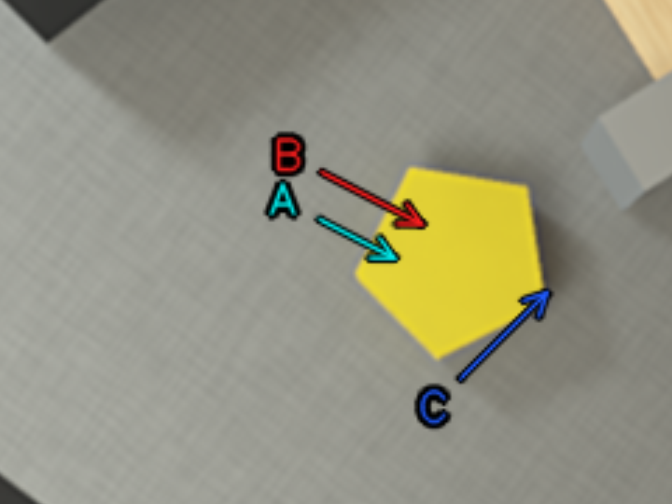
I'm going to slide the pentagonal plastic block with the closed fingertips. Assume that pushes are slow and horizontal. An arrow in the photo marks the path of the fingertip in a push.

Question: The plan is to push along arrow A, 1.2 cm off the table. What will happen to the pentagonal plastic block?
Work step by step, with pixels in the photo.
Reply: The push goes from [319, 219] to [394, 258].
In the photo, it goes mostly right.
The center of mass is at [453, 261].
The push's line passes below the center of mass.
Pushing right, below the center of mass, turns it counterclockwise.
Answer: It slides, and turns counterclockwise by about 15° (seen from above).
